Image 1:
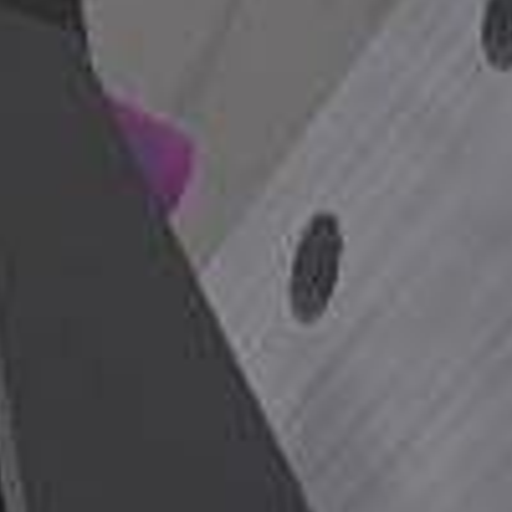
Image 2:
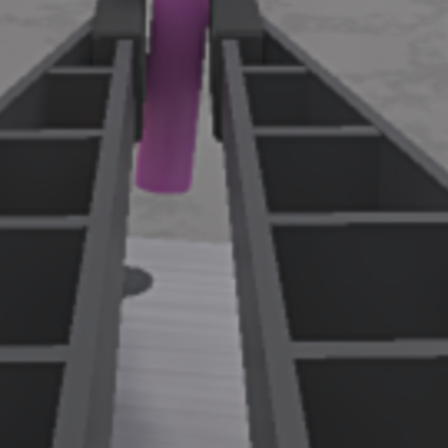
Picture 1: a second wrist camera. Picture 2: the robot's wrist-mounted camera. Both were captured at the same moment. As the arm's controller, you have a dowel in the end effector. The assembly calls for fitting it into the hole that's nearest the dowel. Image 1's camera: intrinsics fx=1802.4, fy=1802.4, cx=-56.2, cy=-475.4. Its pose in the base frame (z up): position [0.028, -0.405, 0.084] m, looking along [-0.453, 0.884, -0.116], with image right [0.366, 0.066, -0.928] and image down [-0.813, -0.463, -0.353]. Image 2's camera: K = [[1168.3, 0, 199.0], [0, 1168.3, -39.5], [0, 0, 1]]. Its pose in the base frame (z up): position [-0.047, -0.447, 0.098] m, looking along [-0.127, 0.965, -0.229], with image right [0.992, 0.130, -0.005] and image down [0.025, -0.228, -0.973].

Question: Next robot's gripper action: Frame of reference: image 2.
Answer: Tilt the dowel's tail end 6° left and 4° towards the camera, pivoting on its tip. Move the dowel 5.9 mm left and 3.9 mm away from the camera. Then slide it straight in.
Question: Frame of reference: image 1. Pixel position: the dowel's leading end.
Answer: [170, 181]
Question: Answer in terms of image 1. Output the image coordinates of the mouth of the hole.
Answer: [315, 267]
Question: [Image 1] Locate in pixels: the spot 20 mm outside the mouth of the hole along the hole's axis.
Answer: [92, 192]
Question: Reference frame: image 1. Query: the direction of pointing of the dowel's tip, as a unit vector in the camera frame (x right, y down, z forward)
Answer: [0.88, 0.47, 0.07]
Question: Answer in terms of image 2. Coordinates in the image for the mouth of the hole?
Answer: [121, 281]
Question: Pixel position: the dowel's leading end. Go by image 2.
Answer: [162, 184]
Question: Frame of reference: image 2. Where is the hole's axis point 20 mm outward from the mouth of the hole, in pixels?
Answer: [118, 148]
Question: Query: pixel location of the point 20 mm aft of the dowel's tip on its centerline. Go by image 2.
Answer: [177, 39]
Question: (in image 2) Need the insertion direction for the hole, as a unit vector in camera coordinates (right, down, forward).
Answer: [0.01, 0.97, 0.23]
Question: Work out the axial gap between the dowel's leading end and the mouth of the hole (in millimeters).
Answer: 16.2 mm
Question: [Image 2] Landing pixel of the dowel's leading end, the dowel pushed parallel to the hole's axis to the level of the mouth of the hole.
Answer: [164, 294]
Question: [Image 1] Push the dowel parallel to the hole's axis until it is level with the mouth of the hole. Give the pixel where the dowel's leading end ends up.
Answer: [357, 244]
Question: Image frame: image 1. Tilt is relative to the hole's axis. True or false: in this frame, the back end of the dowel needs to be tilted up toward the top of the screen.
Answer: False
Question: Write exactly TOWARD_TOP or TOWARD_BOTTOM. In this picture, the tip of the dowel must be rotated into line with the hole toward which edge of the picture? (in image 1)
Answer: TOWARD_TOP
